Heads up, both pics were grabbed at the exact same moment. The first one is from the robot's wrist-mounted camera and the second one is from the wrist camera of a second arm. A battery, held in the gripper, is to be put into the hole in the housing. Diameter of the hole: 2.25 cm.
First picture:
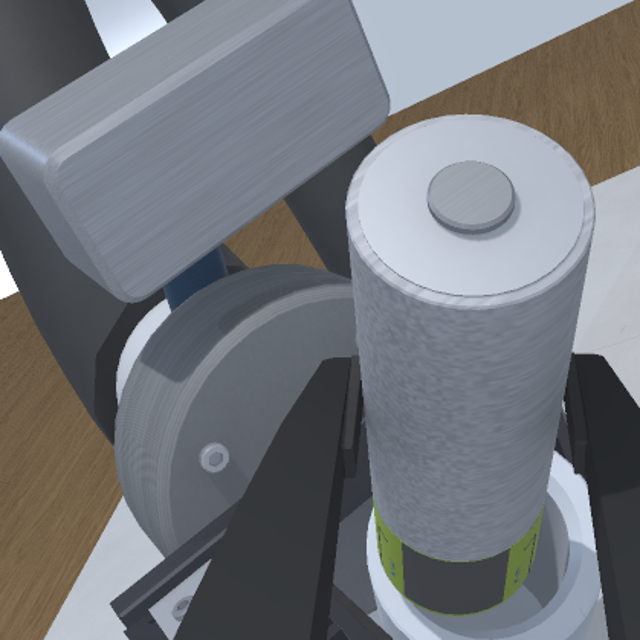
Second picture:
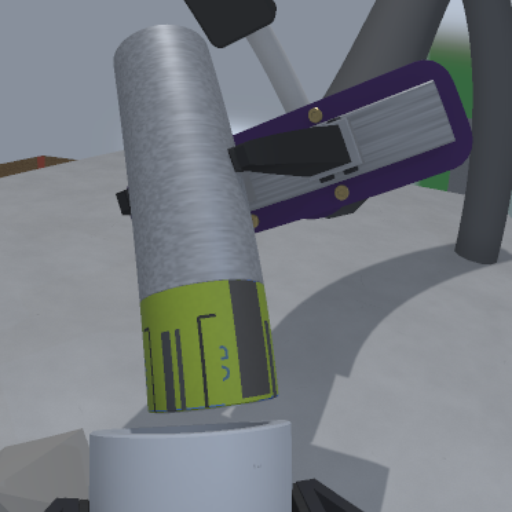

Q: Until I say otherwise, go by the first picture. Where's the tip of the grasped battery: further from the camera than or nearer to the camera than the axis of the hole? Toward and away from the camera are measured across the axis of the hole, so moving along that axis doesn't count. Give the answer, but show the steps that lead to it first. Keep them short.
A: The first picture: tip at x=457, y=536, hole at x=486, y=539
The second picture: tip at x=213, y=406, hole at x=190, y=428
Let g be the gap along the axis, d the offset away from the first picture's camera, and s the offset to the right in the first picture
s ≈ -3.9 mm
In the first picture it looks 0.3 mm out along the axis: 0.33 g + 0.94 d + 0.04 s = 0.3
In the second picture it looks 3.3 mm out along the axis: 1.0 g - 0.04 d + 0.02 s = 3.3
Solving: g = 3.4 mm, d = -0.7 mm
Final answer: nearer

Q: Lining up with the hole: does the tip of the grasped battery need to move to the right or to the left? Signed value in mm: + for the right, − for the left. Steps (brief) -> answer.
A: Tip at x=457, y=536, hole at x=486, y=539
Gap along the axis ≈ 3.4 mm
Pushed straight in, it lands at x=457, y=545
Its miss has a component of 29.3 px to the left
Scale that way ≈ 7.46 px/mm
Offset = 29.3 / 7.46 = 3.9 mm
Final answer: 3.9

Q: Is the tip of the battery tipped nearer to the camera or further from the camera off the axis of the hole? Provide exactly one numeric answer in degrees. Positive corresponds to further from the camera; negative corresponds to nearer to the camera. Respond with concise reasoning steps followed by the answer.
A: Tip at x=457, y=536
50 mm back along its center line: x=465, y=331
If it were straight, that would be at x=450, y=355
The difference has a component of 24.8 px further from the camera
At about 9.16 px/mm, that's 24.8 / 9.16 = 2.7 mm
Its rear end leans asin(2.7 / 50) = 3° that way, so its tip points nearer to the camera
Final answer: -3
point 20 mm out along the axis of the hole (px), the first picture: x=488, y=482
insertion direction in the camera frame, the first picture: [0.01, 0.60, 0.80]
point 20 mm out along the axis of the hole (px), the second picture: x=186, y=309
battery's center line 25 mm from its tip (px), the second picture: x=197, y=258
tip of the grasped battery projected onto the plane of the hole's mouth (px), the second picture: x=214, y=427

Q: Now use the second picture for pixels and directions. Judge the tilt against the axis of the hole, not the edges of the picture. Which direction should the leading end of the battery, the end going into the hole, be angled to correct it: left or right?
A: left

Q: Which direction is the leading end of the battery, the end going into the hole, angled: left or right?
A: right

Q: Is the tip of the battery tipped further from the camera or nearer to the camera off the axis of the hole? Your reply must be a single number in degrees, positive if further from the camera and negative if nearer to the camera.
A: 2
